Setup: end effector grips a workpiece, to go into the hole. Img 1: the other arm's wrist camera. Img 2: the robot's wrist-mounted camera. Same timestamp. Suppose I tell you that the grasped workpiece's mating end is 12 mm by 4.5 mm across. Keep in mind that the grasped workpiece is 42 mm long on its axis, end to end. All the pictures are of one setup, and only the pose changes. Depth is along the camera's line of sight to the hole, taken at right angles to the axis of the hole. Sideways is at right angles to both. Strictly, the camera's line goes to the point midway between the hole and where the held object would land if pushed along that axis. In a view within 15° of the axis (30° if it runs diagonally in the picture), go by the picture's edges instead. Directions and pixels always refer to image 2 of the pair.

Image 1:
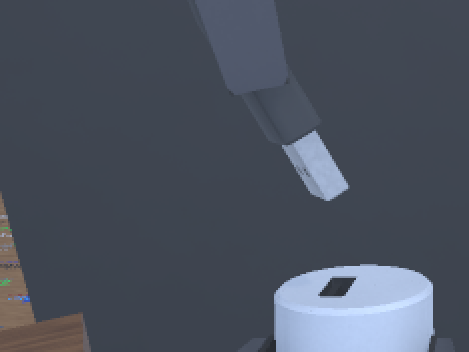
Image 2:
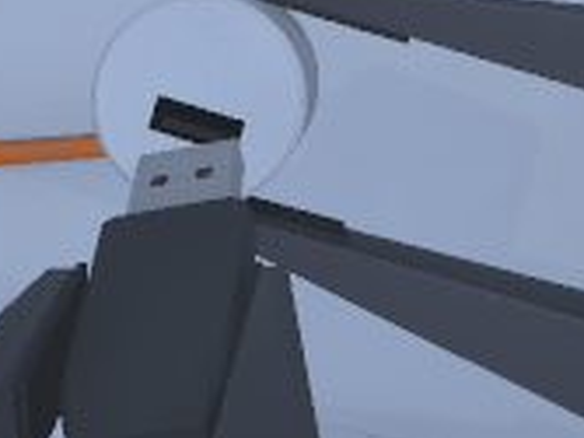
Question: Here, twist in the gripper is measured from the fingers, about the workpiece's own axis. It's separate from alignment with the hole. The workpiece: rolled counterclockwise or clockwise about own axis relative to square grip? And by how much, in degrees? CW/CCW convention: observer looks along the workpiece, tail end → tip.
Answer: counterclockwise, 10 deg
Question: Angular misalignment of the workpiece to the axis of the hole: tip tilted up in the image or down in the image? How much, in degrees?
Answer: up, 29 deg

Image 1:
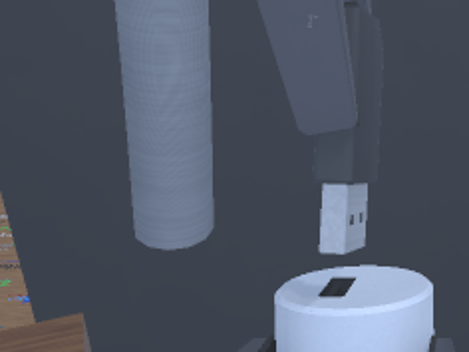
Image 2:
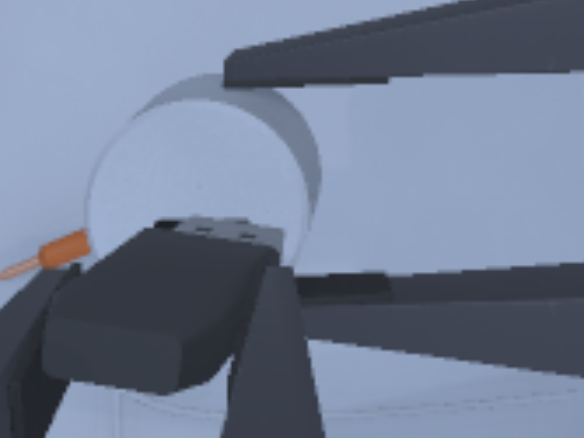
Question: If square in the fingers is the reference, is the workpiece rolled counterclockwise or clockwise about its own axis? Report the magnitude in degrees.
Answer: clockwise, 7 deg
